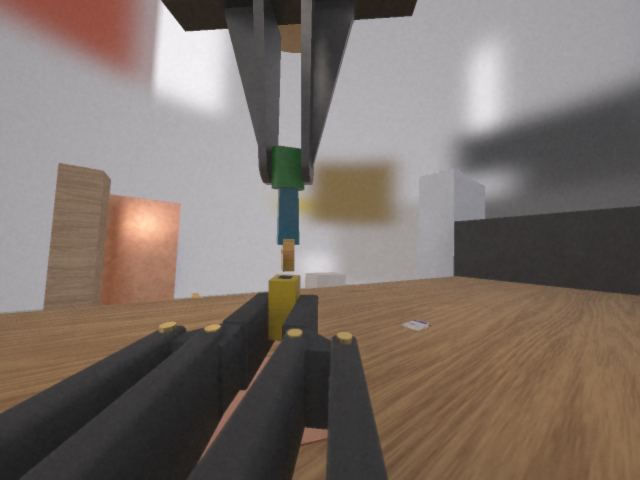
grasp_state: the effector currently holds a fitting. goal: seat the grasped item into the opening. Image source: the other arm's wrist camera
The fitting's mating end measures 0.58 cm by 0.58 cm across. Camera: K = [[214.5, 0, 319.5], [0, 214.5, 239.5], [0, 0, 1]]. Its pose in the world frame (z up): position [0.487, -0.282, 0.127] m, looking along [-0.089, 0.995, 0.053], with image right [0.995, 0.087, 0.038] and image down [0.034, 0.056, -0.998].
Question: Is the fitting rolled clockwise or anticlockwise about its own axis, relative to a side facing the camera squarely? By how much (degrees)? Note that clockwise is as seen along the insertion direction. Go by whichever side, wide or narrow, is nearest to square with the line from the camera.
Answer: Unclear from this view: somewhere between 10.0 degrees clockwise and 31.0 degrees anticlockwise. I'd look again from closer, or from another side.

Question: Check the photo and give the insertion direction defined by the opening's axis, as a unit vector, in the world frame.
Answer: [0.01, 0.11, -0.99]

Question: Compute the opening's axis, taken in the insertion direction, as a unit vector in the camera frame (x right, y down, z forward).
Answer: [-0.02, 1.00, 0.06]

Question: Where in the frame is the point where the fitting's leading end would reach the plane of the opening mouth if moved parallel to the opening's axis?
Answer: (287, 274)

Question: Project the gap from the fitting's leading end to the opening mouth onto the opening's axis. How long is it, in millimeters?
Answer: 2.3 mm

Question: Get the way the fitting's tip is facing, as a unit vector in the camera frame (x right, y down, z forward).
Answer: [-0.02, 1.00, 0.06]

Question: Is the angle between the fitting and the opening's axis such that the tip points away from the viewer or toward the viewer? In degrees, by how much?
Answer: 0.0 degrees

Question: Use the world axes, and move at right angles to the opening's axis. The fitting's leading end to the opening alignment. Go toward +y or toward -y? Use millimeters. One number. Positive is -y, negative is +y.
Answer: 5.1

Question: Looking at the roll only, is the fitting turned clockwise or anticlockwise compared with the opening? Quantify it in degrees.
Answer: Hard to tell from this view: somewhere between 7.0 degrees clockwise and 34.0 degrees anticlockwise. I'd look again from closer, or from another side.

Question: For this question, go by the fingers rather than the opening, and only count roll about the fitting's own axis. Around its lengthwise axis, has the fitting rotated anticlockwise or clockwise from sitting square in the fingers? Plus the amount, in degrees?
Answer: Unclear from this view: somewhere between 1.0 degrees clockwise and 40.0 degrees anticlockwise. A closer look or another angle would help.

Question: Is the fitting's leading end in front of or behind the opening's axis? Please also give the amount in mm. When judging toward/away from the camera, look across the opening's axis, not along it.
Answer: 5.0 mm behind

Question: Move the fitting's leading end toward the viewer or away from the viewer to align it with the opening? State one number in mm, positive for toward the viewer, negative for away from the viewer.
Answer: 5.0

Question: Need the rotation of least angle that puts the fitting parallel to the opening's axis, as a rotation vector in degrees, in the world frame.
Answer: [0, 0, 0]

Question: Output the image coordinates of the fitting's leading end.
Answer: (287, 270)

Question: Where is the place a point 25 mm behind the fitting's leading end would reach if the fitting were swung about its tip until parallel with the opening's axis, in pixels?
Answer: (288, 221)

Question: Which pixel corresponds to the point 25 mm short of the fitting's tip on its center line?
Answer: (288, 221)

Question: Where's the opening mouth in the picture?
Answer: (285, 277)
